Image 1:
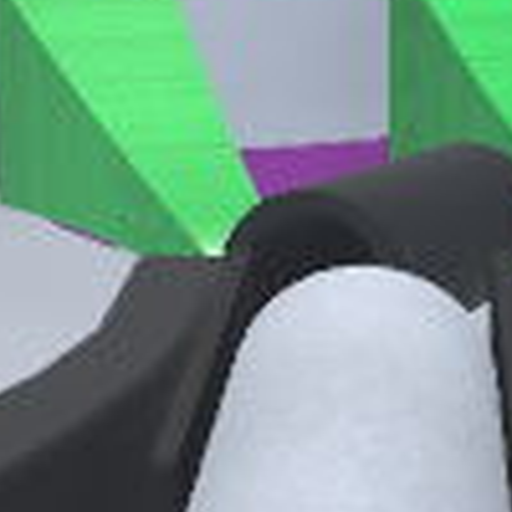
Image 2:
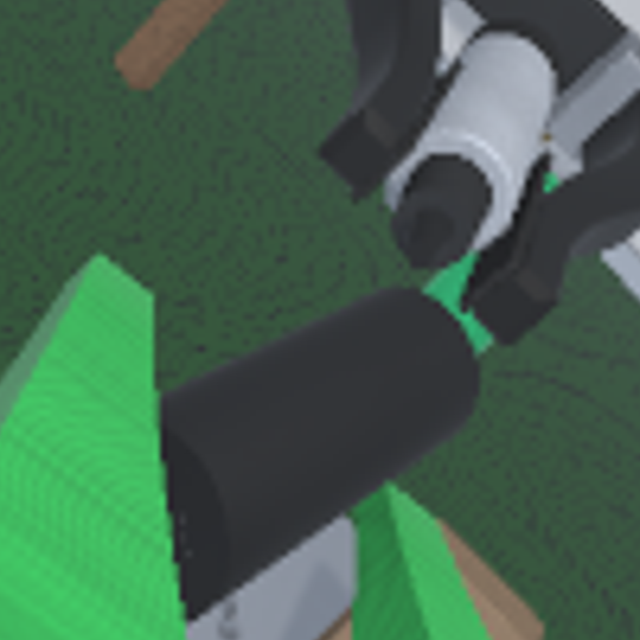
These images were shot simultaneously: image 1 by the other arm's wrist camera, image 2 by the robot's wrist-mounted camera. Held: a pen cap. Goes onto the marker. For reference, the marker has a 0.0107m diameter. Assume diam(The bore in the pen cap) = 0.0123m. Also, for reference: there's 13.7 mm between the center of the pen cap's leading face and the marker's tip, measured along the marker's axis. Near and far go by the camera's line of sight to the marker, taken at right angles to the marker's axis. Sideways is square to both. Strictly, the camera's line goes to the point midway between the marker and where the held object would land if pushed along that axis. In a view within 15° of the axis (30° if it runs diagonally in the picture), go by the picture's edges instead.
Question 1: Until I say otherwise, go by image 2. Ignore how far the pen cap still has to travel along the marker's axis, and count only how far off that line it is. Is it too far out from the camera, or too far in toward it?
Too far out from the camera, 5 mm.

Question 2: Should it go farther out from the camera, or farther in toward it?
Farther in toward the camera, 5 mm.

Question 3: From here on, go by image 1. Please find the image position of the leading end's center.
x=310, y=290

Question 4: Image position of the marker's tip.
x=374, y=299

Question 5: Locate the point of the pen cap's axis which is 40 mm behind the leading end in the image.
x=454, y=226

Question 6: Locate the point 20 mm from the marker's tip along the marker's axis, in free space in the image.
x=381, y=230

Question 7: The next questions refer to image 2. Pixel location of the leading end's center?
x=409, y=364

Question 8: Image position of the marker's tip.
x=419, y=255

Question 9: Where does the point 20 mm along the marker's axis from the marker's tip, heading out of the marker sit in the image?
x=381, y=332

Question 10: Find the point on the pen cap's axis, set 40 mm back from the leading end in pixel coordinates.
x=177, y=501

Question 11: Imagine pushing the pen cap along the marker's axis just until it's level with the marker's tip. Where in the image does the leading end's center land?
x=433, y=309

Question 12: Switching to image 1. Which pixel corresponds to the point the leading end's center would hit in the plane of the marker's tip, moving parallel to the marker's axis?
x=298, y=343

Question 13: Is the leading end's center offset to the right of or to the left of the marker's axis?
left

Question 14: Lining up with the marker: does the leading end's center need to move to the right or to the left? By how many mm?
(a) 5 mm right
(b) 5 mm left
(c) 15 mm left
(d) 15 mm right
a
